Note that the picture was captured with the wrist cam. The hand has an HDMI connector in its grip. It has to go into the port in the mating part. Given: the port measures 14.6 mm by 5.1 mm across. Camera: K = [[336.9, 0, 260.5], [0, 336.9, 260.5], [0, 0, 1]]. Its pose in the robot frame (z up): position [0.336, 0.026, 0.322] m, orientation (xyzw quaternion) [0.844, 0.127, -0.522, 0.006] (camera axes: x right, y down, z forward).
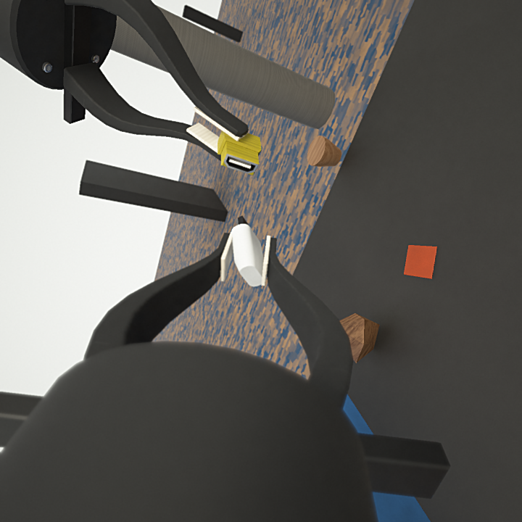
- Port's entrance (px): [240, 164]
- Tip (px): [244, 226]
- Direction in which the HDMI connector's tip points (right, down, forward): [-0.13, -0.70, 0.70]
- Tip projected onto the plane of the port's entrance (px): [243, 201]
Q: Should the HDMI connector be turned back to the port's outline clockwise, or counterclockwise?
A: counterclockwise
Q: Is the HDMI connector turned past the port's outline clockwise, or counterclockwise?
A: clockwise
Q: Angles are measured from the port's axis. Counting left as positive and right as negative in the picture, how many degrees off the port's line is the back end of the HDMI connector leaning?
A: -3°
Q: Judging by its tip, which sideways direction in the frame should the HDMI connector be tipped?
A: Right
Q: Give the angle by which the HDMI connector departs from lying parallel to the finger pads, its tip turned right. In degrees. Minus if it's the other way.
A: -12
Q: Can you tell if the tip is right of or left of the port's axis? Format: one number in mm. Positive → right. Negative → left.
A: 0.5
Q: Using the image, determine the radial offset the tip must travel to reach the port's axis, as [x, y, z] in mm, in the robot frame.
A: [12.7, 16.7, 10.7]
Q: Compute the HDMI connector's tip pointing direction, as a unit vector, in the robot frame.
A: [-0.82, 0.55, -0.12]
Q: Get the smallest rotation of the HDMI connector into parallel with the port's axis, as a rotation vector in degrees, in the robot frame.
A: [1, -1, -7]
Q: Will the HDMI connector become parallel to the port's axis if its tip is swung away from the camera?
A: No
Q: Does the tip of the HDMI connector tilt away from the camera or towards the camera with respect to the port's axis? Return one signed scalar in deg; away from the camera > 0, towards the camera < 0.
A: 6
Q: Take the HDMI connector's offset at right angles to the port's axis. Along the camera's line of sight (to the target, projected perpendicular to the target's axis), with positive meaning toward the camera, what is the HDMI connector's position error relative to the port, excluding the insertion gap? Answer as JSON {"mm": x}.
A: {"mm": -23.6}
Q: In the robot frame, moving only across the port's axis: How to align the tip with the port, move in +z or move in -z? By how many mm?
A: 10.7 mm +z
